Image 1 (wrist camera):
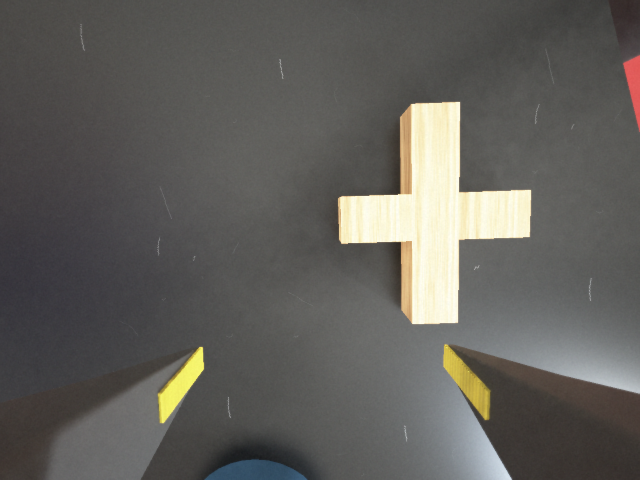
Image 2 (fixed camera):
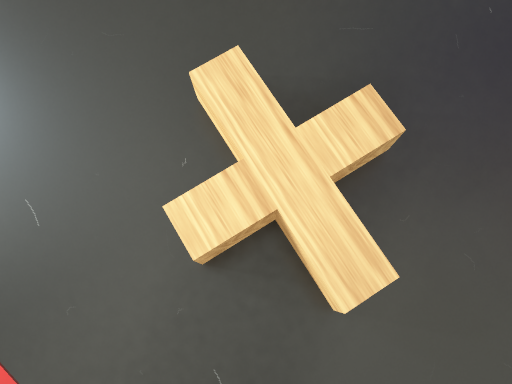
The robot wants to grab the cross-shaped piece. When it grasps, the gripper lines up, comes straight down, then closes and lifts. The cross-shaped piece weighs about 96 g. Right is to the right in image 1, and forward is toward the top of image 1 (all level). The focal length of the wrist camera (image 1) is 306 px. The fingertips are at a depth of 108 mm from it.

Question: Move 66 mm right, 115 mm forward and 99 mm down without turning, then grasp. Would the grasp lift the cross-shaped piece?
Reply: Yes.

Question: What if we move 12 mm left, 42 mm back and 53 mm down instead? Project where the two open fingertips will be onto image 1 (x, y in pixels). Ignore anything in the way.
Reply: (221, 385) and (379, 383)

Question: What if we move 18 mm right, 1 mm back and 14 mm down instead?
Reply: (261, 343) and (475, 341)

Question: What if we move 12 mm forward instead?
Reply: (201, 323) and (444, 321)

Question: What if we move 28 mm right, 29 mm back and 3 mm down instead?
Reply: (284, 429) and (512, 427)

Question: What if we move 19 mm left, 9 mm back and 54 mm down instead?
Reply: (207, 325) and (366, 324)

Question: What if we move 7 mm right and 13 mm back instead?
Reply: (223, 393) and (461, 390)

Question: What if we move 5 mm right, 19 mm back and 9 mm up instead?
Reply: (209, 426) and (466, 423)
